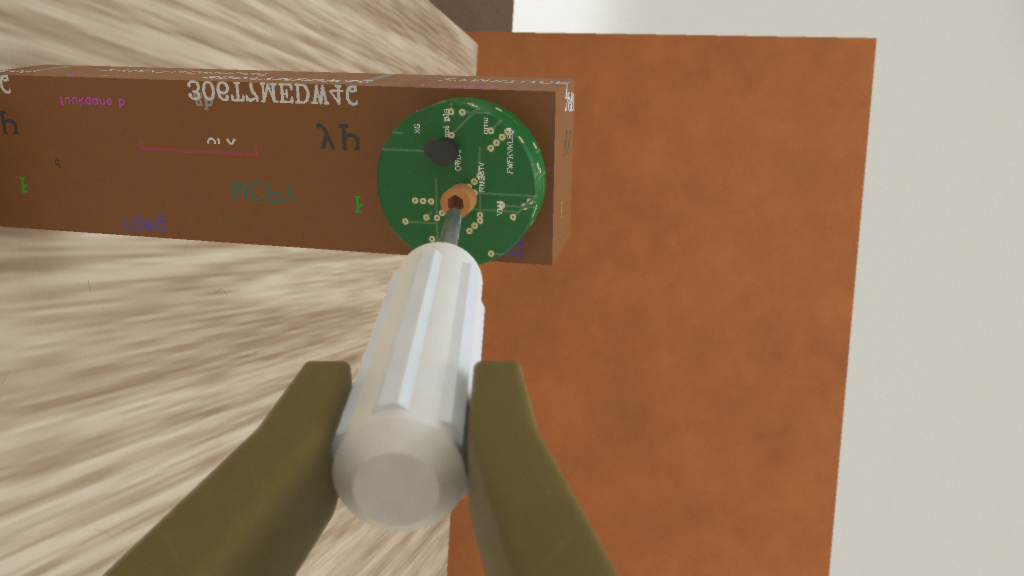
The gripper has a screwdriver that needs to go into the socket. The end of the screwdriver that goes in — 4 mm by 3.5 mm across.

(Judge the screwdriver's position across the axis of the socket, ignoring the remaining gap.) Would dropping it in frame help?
No
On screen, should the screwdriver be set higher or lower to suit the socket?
higher
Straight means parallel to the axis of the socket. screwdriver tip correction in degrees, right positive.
12
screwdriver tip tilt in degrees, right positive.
-12
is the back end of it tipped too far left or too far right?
right
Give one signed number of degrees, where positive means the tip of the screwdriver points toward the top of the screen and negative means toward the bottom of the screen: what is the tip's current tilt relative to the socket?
2
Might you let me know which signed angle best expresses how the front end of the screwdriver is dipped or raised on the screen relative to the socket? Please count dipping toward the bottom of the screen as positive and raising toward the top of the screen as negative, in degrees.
-2°
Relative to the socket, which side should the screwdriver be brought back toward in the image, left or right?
Left
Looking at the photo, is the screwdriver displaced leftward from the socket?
No
